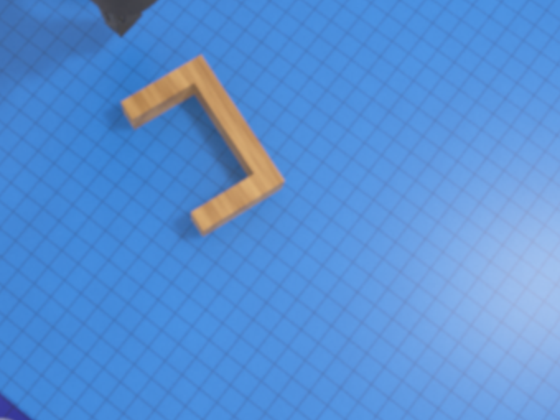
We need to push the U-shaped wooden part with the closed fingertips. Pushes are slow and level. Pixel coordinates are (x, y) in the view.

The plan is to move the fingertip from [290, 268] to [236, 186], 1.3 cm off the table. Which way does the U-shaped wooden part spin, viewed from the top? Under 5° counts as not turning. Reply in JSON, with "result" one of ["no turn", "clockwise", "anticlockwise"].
{"result": "no turn"}
